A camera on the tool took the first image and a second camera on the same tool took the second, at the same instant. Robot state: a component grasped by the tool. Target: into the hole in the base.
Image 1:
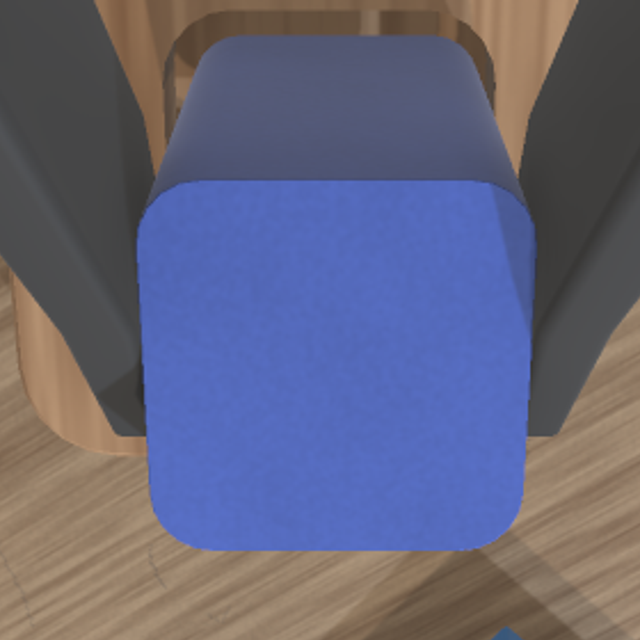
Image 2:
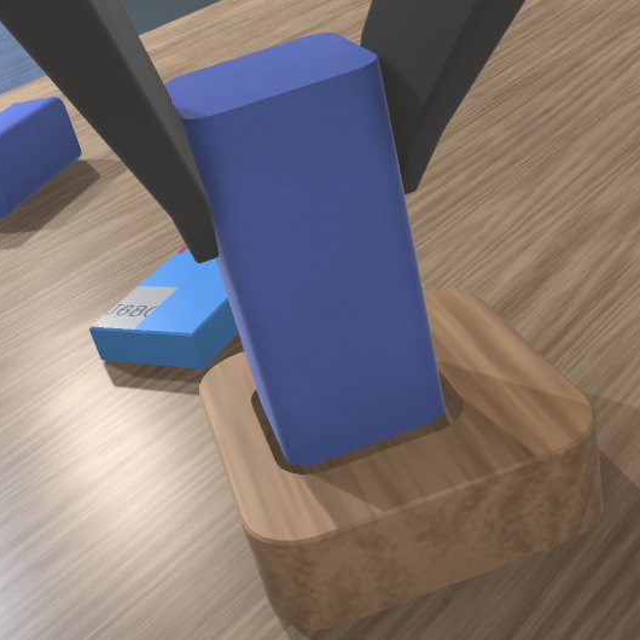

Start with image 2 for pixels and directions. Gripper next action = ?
It's lined up and straight, so guide it straight in.
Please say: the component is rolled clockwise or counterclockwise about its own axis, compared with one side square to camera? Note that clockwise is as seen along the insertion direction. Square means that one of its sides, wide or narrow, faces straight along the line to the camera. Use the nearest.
Counterclockwise
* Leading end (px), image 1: (336, 181)
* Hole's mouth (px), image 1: (329, 181)
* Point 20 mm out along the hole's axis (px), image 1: (327, 227)
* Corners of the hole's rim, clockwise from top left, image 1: (159, 9), (498, 10), (484, 339), (174, 338)
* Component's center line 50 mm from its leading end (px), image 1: (336, 314)
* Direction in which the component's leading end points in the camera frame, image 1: [0.00, -0.49, 0.87]
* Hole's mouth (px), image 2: (351, 400)
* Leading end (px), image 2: (347, 401)
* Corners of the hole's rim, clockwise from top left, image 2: (244, 386), (406, 330), (477, 417), (285, 485)
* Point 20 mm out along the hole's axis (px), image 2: (330, 314)
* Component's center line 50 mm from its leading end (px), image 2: (287, 165)
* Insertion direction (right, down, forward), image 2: [0.23, 0.83, 0.50]
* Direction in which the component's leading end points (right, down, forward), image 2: [0.24, 0.83, 0.51]
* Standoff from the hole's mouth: 0.2 mm
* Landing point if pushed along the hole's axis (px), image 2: (348, 402)
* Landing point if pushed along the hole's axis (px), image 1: (336, 180)
